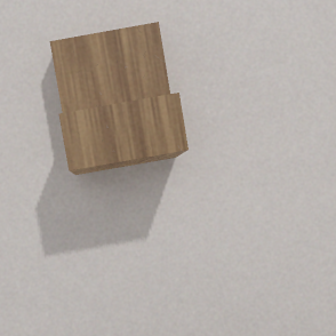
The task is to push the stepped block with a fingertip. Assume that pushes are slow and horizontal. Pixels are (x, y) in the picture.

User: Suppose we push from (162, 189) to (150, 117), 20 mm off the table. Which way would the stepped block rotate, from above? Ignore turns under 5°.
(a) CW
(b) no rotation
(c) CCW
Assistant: c
